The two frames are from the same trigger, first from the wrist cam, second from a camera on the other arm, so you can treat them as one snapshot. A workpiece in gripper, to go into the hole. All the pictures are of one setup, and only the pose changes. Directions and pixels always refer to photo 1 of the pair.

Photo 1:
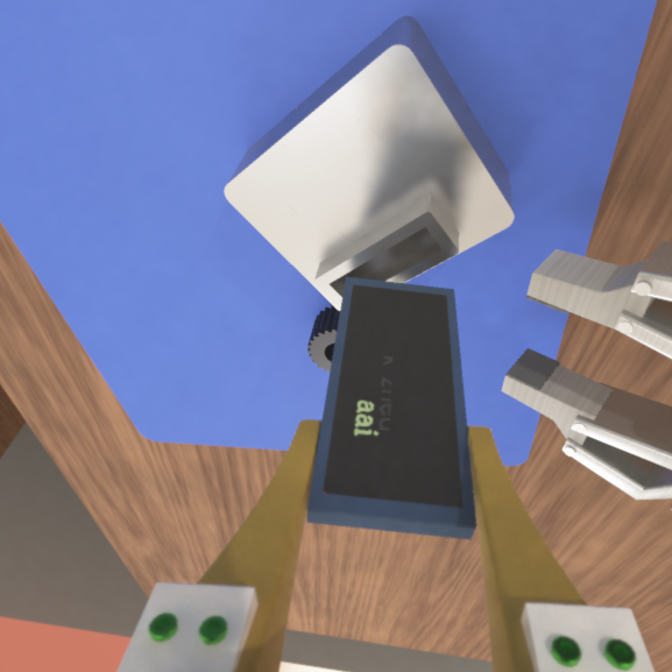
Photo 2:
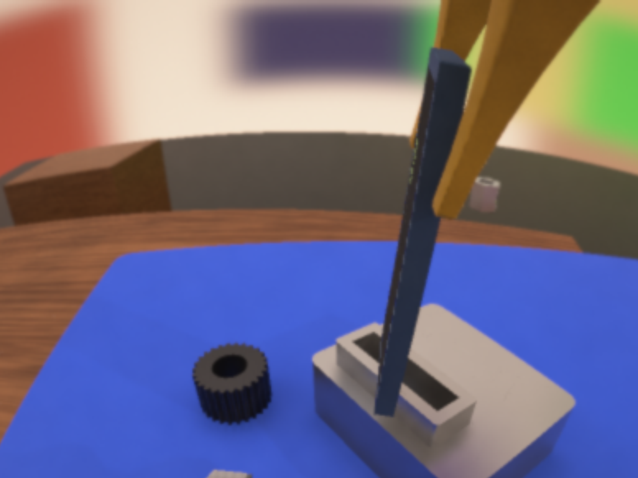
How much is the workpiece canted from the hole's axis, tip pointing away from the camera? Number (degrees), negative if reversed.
4.7
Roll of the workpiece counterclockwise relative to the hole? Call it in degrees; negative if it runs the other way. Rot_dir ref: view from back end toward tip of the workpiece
-43.5
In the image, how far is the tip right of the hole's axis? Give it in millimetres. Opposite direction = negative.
7.1
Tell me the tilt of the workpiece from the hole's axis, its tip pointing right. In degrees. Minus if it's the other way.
-3.2
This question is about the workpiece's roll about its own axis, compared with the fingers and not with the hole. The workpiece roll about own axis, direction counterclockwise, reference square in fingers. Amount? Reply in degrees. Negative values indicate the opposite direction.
-6.0
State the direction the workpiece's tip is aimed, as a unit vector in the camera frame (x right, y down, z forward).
[0.06, -0.69, 0.72]

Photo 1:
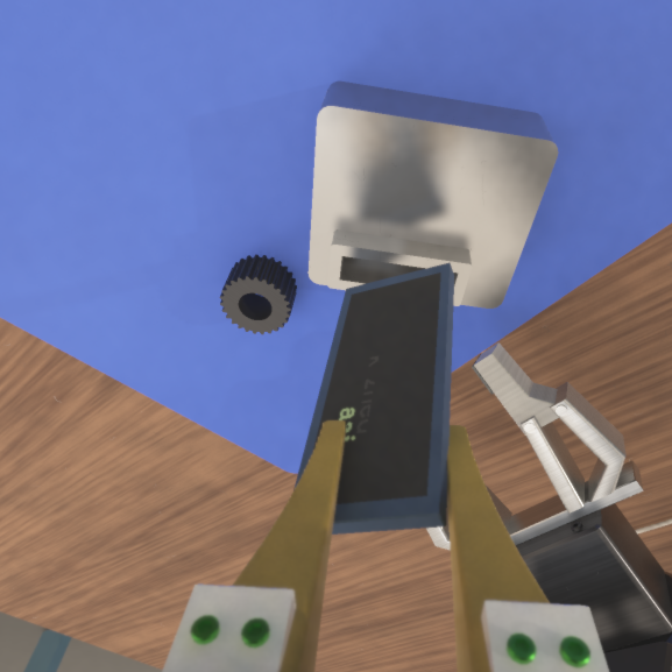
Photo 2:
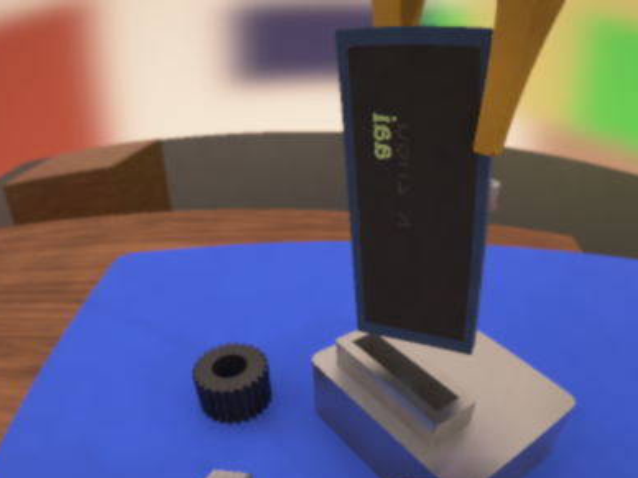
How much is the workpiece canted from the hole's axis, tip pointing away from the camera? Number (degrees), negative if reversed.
-2.8
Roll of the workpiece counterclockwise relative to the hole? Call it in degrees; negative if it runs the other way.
29.0
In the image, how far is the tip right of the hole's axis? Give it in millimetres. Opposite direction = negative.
0.4
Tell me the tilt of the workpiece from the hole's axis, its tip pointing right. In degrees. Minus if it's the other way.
3.9
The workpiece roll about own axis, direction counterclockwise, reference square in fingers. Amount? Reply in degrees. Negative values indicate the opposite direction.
21.2
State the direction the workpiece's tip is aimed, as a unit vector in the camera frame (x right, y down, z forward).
[0.13, -0.72, 0.68]

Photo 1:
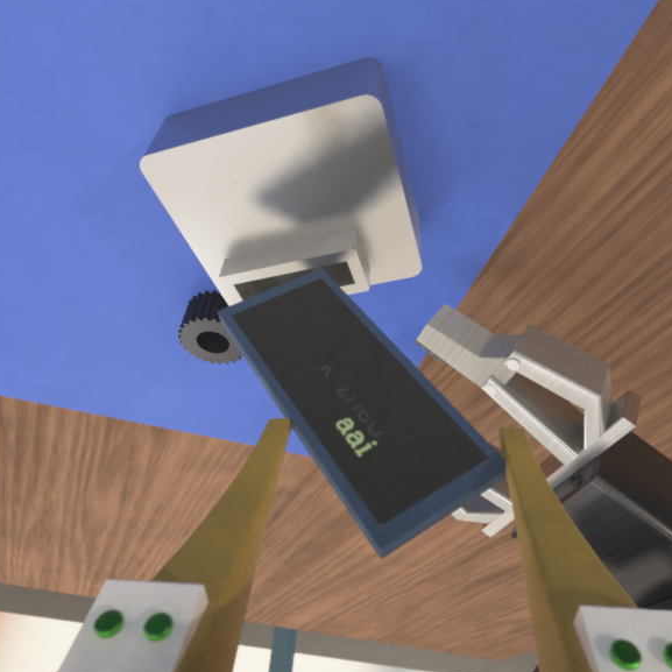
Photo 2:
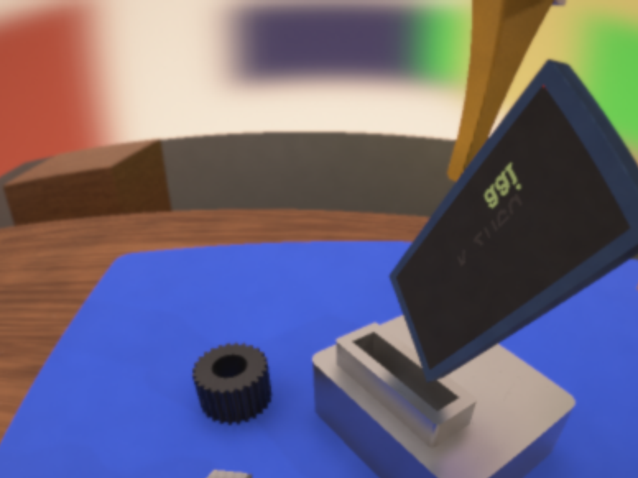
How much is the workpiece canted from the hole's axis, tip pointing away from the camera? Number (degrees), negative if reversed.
12.1
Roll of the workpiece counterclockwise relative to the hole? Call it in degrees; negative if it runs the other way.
-14.6
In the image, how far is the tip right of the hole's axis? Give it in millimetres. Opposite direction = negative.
-6.8
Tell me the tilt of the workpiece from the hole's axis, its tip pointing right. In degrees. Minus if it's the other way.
-32.7
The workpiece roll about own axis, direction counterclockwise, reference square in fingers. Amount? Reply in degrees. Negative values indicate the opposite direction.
0.3
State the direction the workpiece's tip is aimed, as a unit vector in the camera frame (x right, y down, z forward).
[-0.54, -0.63, 0.55]

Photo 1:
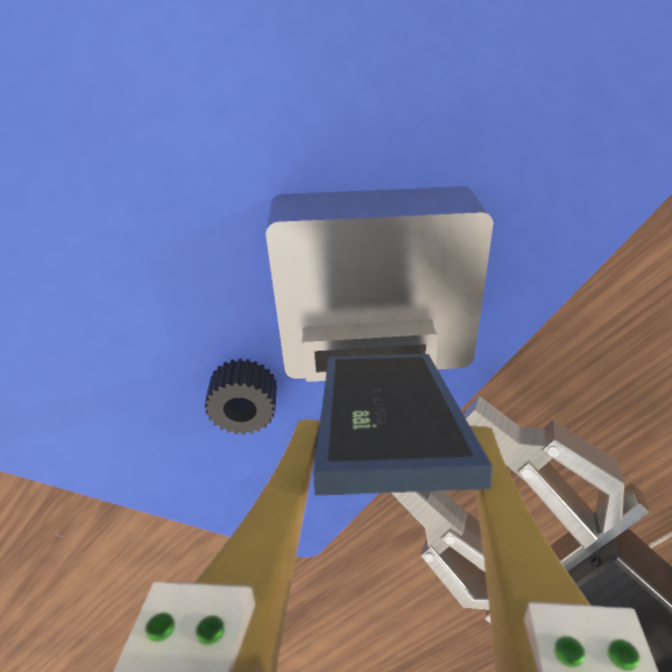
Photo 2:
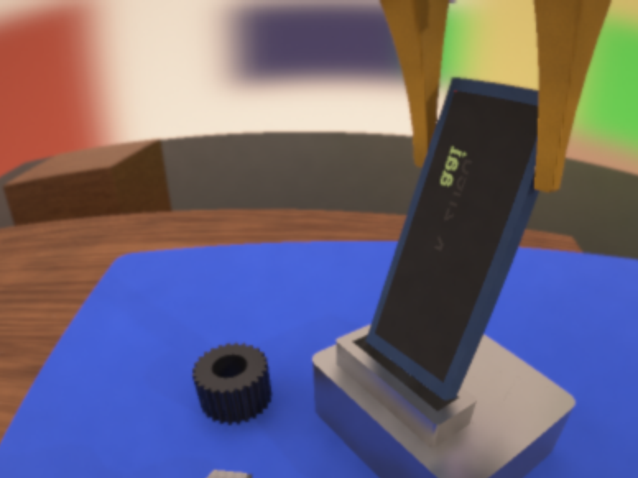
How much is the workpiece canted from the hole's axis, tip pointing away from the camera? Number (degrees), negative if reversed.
21.1
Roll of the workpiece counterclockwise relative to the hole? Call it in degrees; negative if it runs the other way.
-0.9
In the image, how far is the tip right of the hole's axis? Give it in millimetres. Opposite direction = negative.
2.9
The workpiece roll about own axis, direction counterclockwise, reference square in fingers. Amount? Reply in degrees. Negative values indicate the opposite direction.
2.2
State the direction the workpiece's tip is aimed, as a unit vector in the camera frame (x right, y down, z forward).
[-0.04, -0.30, 0.95]
